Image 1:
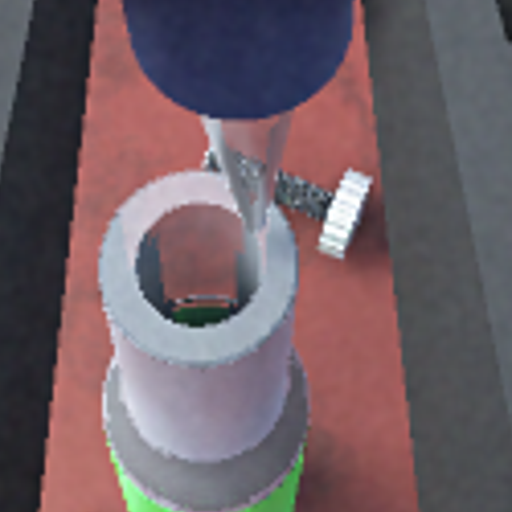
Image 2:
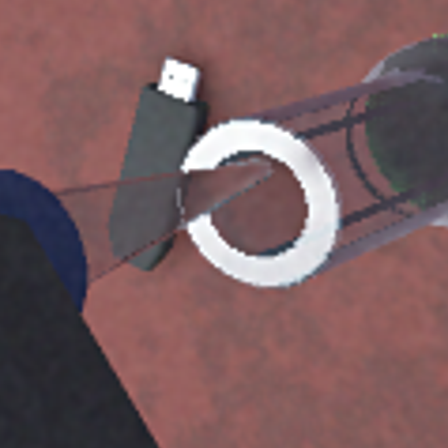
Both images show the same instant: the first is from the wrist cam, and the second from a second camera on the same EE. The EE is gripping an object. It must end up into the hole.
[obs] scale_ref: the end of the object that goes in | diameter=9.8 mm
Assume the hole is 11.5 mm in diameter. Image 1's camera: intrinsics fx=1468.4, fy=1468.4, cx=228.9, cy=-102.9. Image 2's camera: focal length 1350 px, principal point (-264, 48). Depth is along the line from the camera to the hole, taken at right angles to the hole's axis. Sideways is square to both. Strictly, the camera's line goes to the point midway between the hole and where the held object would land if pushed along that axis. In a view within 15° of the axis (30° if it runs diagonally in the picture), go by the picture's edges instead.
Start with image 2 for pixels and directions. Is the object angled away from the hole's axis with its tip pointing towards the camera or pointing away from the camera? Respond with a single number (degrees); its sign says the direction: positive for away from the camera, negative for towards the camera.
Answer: -2
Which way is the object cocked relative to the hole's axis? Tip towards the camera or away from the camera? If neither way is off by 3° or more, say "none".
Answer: none
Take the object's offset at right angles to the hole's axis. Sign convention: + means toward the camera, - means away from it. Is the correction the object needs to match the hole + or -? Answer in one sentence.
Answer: The correction is -.
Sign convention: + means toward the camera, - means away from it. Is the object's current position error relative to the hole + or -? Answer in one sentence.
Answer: The error is +.
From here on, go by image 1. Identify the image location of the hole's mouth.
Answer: (199, 263)
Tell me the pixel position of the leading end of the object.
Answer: (255, 221)
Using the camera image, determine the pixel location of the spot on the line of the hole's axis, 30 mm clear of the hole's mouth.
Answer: (192, 129)
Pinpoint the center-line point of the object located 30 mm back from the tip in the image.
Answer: (244, 77)
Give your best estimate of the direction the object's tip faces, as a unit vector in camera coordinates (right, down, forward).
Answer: [0.04, 0.53, 0.85]
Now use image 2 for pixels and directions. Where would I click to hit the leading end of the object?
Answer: (263, 168)
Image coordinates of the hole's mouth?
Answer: (254, 203)
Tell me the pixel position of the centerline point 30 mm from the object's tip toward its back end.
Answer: (82, 232)
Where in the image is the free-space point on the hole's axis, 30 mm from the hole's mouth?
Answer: (88, 264)
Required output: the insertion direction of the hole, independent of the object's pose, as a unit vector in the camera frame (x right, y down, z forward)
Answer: [0.75, -0.11, 0.65]
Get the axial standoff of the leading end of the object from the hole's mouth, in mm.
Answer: 4 mm
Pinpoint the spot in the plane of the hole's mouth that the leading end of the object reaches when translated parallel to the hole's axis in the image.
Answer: (281, 162)
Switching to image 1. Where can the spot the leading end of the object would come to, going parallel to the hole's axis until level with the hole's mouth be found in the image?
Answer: (254, 236)
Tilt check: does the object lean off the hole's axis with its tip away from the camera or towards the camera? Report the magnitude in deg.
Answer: 0°
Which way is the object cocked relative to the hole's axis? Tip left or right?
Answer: right
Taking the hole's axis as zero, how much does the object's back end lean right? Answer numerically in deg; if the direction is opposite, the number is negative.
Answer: -2
